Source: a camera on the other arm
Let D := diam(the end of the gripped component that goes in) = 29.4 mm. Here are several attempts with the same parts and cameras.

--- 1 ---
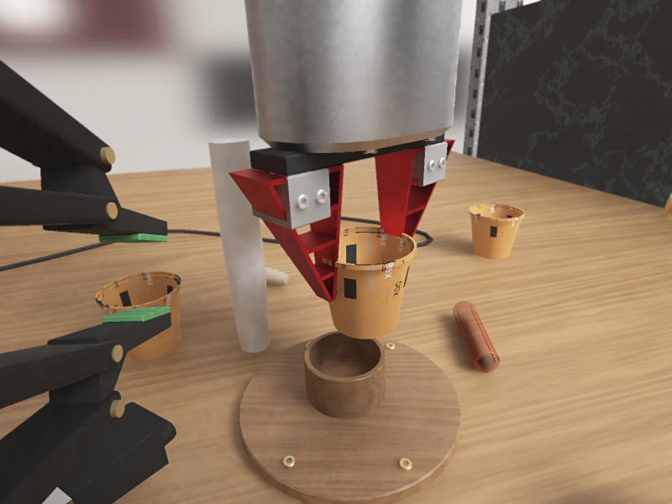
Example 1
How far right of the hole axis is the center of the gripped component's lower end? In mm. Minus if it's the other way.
9
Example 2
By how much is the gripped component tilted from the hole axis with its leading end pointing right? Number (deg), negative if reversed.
0
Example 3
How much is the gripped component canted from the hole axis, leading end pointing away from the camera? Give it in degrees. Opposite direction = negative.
0
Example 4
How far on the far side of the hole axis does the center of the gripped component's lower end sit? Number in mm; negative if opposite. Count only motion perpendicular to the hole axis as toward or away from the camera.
9

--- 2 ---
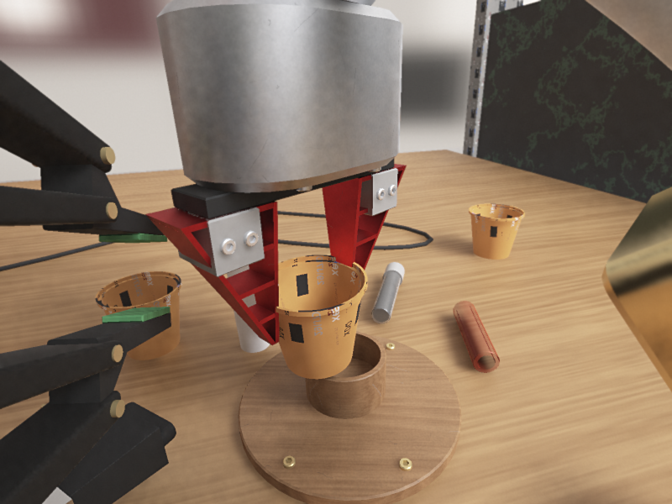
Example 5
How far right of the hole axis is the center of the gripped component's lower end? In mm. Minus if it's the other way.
-12
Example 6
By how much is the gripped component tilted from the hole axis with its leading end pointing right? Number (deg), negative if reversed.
1
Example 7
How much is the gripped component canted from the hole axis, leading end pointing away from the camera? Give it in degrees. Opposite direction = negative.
4
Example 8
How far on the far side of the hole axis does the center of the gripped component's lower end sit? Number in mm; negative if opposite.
-5

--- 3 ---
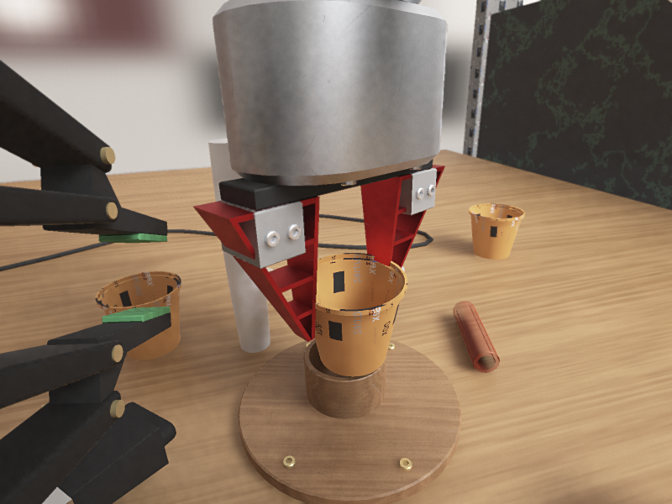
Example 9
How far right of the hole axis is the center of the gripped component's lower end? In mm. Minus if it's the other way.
4
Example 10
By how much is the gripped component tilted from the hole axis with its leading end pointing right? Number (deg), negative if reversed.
0
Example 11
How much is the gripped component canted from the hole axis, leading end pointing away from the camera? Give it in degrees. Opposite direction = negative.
5
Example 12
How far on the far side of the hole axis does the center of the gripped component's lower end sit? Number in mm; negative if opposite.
-4

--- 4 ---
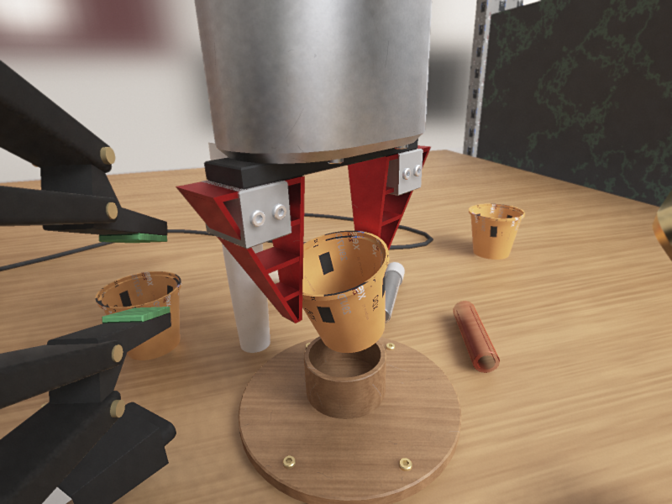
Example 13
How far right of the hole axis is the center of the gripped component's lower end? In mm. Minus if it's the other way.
4
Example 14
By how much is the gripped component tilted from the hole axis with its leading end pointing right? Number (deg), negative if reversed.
11
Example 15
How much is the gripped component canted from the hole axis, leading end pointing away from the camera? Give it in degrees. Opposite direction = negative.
11
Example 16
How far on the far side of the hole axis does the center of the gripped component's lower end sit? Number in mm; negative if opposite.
4

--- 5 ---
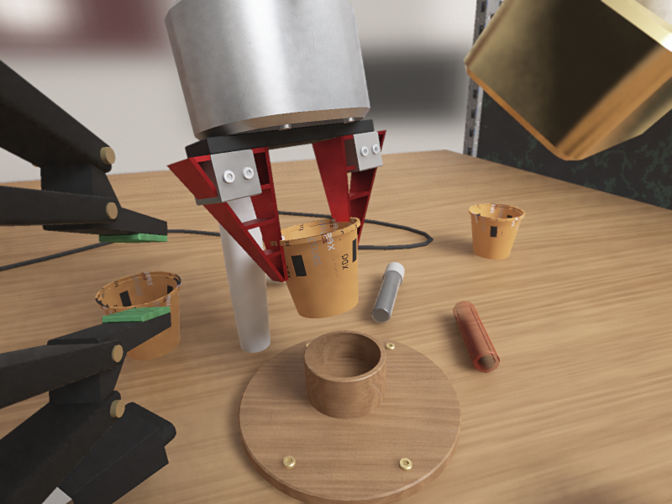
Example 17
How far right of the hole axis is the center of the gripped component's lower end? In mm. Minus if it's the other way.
-7
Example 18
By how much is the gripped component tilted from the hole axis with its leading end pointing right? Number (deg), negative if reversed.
9
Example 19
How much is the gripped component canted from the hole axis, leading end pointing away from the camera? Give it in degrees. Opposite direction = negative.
-10
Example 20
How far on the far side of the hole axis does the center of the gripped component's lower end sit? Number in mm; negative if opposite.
17

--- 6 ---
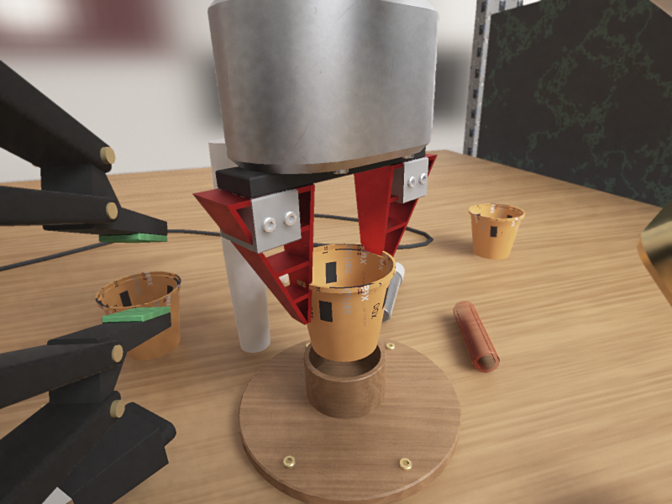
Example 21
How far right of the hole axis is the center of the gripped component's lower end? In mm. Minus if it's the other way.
0
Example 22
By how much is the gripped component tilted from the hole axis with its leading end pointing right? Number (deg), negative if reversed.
0
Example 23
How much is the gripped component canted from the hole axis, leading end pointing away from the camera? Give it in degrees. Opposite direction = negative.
0
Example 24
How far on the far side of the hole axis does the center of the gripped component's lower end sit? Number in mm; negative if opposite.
0

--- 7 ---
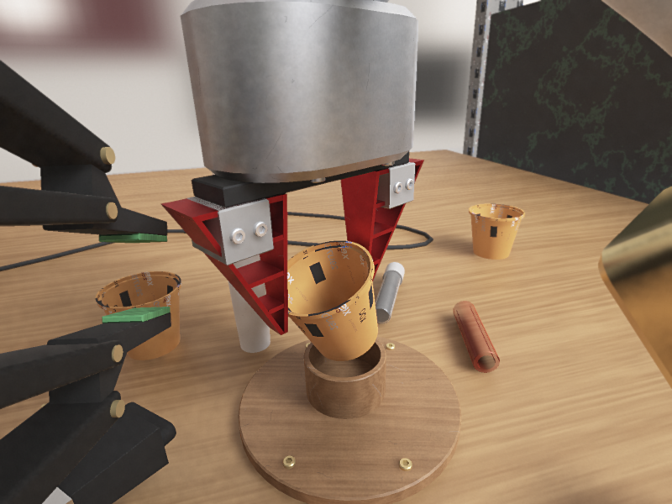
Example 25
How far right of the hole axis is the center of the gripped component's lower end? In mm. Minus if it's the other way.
1
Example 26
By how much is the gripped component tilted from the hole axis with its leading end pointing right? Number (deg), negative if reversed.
15
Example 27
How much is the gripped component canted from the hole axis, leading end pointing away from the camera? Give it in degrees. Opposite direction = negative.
15
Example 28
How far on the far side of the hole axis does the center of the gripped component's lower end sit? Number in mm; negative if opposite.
6

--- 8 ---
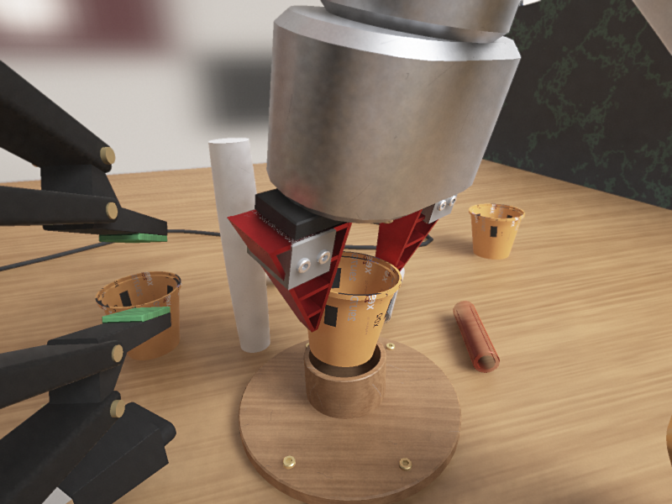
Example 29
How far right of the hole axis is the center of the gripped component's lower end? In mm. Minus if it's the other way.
-1
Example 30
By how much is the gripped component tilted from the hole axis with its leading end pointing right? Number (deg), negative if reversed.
-7
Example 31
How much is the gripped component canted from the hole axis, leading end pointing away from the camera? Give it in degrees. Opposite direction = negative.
-1
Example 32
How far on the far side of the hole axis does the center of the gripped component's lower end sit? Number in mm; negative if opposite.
2
